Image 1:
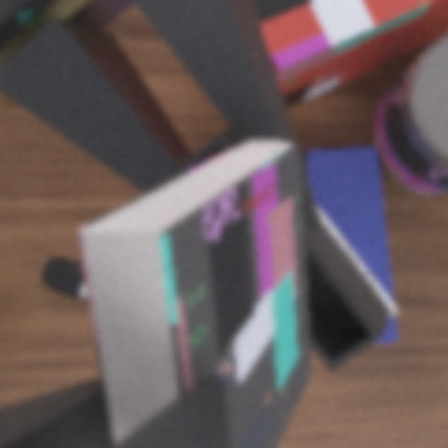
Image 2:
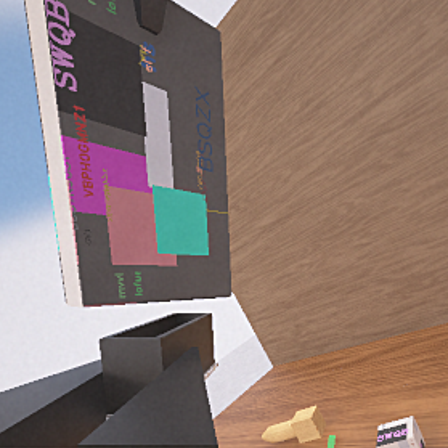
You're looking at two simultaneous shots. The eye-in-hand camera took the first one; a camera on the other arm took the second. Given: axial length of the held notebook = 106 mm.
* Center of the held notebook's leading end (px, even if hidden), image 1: [281, 264]
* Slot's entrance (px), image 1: [278, 258]
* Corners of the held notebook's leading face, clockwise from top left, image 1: [250, 143], [296, 144], [309, 373], [267, 372]
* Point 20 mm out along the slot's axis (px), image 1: [262, 277]
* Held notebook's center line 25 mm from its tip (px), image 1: [260, 289]
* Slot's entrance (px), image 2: [167, 322]
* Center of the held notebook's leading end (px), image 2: [160, 300]
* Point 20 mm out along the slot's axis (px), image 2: [163, 272]
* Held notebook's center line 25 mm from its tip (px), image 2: [155, 236]
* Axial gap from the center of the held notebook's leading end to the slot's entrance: 8.9 mm
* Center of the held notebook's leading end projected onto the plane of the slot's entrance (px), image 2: [162, 322]
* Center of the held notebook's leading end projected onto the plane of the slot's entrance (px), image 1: [288, 256]

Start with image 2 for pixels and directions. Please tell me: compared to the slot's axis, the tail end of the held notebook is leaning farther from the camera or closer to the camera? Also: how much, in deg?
1° farther

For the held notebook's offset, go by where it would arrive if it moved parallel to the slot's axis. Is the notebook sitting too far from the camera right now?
Yes

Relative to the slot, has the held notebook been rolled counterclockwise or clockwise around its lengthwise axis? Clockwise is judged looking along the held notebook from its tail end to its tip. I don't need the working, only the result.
Clockwise

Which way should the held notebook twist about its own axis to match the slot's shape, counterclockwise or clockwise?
Counterclockwise

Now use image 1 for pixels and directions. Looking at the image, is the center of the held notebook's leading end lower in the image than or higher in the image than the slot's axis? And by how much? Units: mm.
0.7 mm higher
